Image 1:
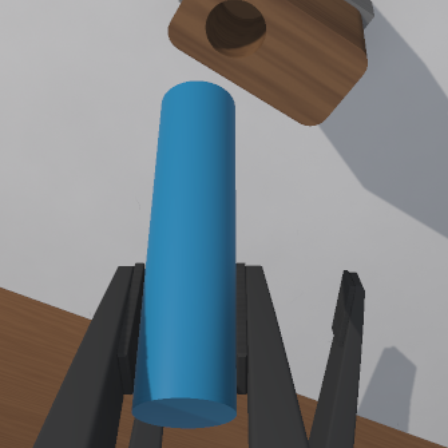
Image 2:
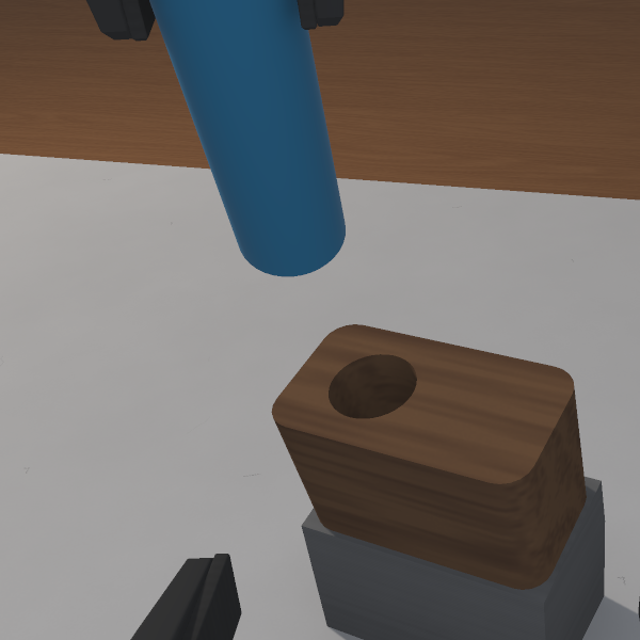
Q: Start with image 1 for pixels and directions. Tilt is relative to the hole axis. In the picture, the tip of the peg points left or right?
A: left
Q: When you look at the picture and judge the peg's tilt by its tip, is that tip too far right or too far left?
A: The tip is too far left.
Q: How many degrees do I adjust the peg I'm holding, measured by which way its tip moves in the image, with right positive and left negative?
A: 12°
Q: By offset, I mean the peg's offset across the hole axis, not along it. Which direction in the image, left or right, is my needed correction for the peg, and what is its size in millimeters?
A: Right, 3.3 mm
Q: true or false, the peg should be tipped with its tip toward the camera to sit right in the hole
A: false
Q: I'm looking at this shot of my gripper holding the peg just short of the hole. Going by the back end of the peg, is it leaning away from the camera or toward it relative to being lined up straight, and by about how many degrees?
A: Away from the camera, 15°
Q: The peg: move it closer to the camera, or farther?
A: Closer
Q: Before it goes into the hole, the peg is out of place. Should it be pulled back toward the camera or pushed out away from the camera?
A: Pulled back
